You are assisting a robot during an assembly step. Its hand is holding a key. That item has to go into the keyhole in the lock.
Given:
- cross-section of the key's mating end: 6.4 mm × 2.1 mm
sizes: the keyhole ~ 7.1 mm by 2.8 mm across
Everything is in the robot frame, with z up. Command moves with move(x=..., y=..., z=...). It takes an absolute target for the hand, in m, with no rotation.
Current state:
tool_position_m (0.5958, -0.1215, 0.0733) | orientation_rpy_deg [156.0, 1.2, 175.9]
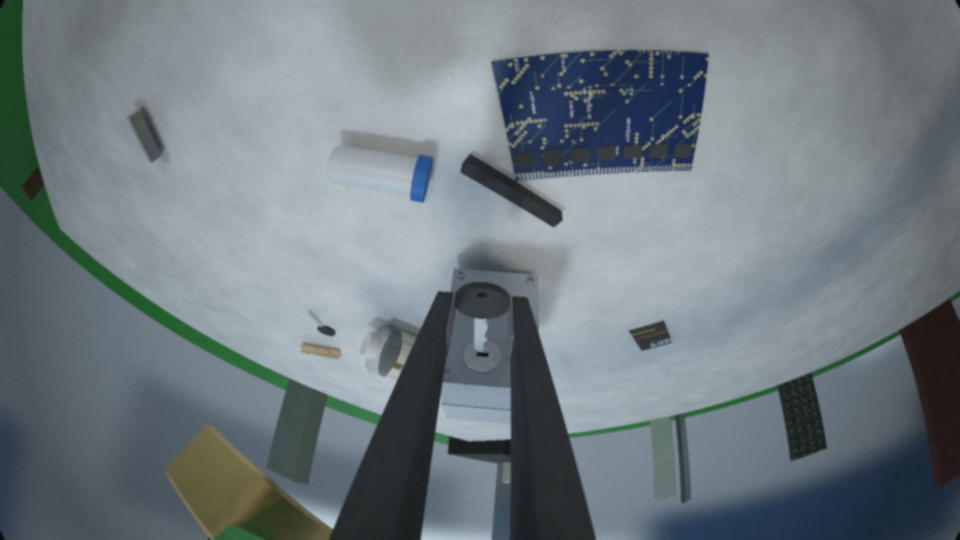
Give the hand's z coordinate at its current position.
0.0733
